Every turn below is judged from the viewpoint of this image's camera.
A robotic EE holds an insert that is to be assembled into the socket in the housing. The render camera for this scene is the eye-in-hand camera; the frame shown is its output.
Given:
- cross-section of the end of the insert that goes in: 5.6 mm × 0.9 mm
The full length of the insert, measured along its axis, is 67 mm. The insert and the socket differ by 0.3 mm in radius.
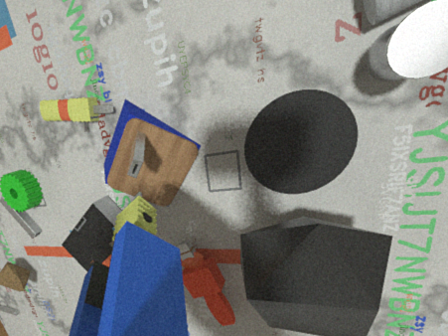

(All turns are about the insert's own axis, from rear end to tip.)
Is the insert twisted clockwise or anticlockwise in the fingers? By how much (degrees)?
Clockwise, 10°
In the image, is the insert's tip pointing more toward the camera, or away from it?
Away
